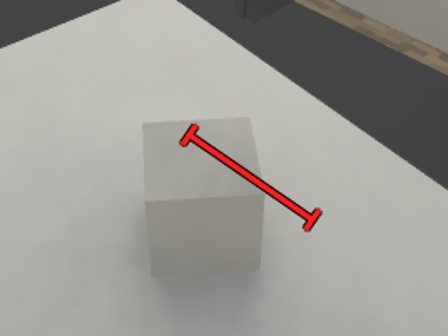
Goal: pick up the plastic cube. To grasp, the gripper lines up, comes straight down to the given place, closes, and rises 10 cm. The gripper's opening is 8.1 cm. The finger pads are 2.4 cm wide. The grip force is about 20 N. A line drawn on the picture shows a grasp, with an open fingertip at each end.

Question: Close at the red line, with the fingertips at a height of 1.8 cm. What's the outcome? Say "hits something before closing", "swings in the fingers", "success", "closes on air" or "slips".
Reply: slips
